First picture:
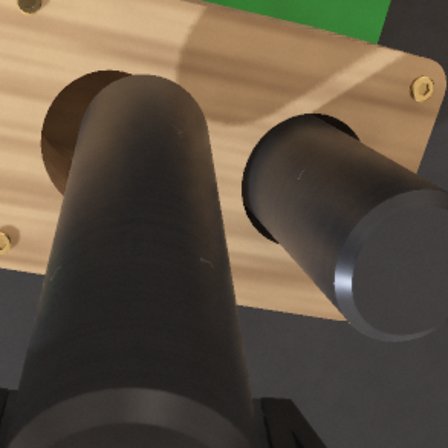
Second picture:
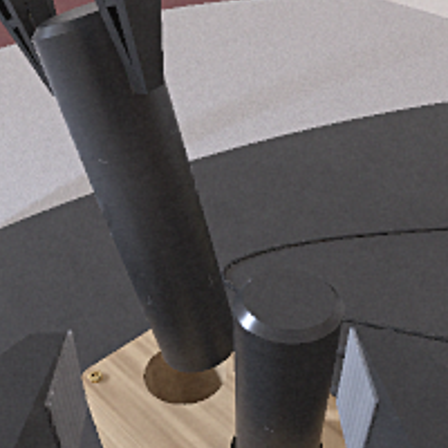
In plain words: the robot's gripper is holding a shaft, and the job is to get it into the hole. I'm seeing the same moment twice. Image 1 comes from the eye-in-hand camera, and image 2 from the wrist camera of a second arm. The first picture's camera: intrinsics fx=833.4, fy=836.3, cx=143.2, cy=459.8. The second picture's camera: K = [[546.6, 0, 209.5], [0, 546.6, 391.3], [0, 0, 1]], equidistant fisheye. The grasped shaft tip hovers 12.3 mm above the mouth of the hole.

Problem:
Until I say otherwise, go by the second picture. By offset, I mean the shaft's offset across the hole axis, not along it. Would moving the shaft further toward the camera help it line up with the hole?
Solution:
No
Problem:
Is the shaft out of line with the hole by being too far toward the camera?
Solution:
Yes
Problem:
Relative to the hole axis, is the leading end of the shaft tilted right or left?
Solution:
right
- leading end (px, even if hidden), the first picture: (144, 141)
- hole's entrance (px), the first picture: (109, 145)
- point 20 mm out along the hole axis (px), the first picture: (120, 167)
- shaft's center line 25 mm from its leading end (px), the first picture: (142, 189)
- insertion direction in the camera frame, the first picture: [-0.13, -0.52, 0.84]
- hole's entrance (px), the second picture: (184, 372)
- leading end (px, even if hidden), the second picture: (200, 347)
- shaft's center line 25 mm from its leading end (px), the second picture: (180, 287)
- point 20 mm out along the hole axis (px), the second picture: (179, 328)
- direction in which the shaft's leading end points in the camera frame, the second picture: [0.22, 0.62, 0.75]
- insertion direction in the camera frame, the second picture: [0.05, 0.64, 0.76]
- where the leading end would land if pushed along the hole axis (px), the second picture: (203, 373)
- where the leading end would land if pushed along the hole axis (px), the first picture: (136, 128)
